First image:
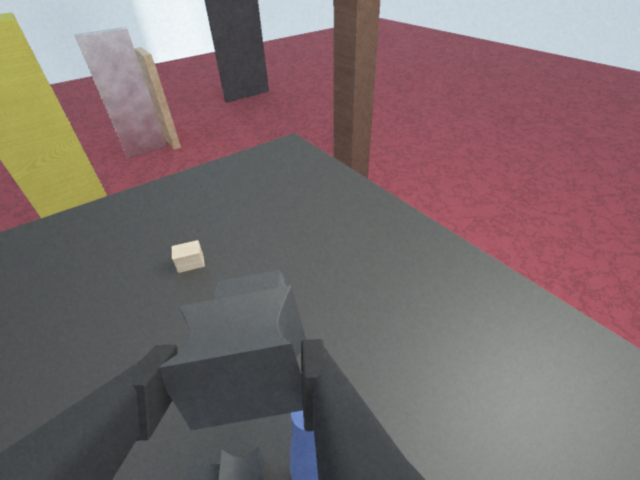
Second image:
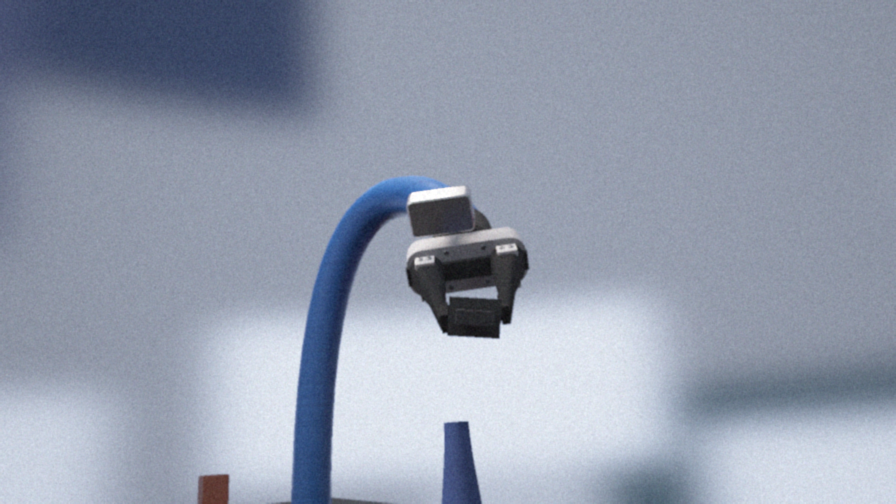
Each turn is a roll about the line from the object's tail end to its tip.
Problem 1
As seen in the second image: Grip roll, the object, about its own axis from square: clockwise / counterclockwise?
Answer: clockwise
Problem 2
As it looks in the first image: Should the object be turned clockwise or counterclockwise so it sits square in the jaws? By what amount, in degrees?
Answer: clockwise, 11 degrees
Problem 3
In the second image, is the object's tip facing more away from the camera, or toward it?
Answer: toward
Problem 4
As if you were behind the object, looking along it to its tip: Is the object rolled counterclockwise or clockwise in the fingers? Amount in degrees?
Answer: counterclockwise, 11 degrees
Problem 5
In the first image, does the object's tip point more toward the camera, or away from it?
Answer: away
